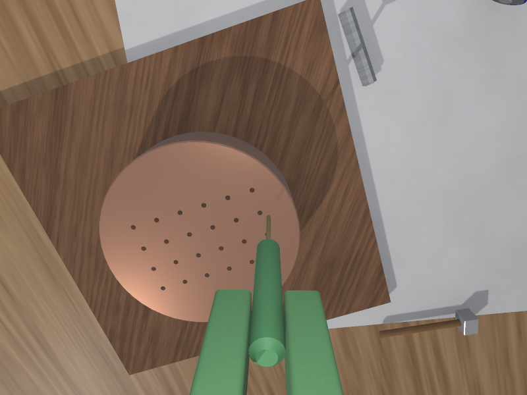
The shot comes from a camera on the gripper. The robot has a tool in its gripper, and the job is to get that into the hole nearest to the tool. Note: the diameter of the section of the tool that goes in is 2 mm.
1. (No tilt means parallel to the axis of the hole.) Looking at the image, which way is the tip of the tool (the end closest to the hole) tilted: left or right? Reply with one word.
right
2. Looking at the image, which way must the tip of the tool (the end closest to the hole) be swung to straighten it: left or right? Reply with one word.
left
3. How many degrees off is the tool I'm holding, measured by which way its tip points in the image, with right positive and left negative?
3°
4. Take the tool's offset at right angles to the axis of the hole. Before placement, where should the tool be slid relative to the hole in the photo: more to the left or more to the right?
It should be slid more to the left.
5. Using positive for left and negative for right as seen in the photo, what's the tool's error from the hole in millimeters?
-4 mm
